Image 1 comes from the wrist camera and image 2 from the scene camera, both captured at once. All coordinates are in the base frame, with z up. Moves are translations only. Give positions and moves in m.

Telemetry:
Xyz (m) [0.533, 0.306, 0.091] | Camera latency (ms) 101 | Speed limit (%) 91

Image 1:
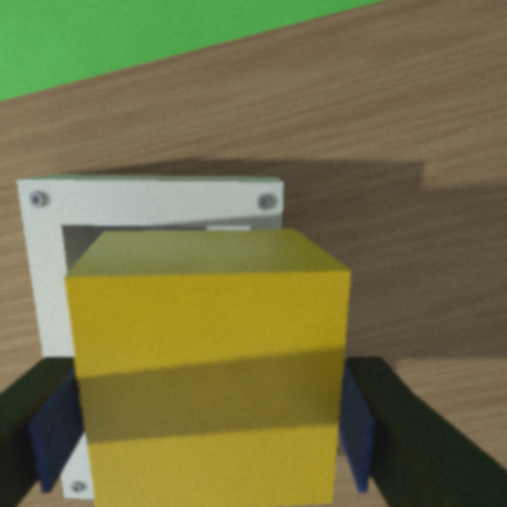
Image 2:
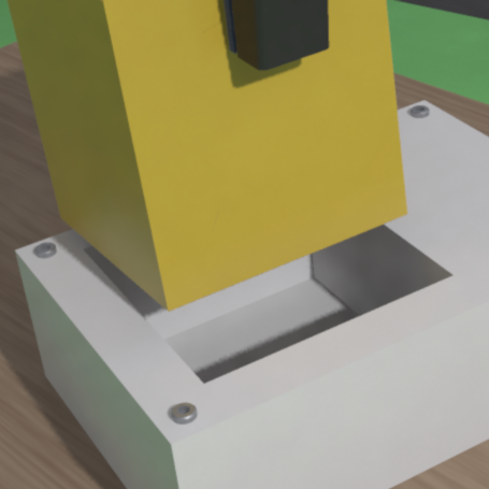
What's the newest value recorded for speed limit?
91%

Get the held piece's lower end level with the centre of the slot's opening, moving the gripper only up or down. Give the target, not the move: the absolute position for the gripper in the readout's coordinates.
[0.533, 0.306, 0.087]
